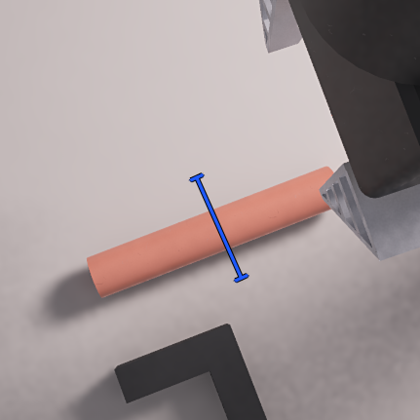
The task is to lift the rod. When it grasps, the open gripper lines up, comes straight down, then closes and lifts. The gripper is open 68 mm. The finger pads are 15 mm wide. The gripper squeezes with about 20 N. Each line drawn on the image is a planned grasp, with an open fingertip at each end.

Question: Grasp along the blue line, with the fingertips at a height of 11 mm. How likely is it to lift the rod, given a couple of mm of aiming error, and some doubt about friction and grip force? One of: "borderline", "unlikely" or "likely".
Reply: likely
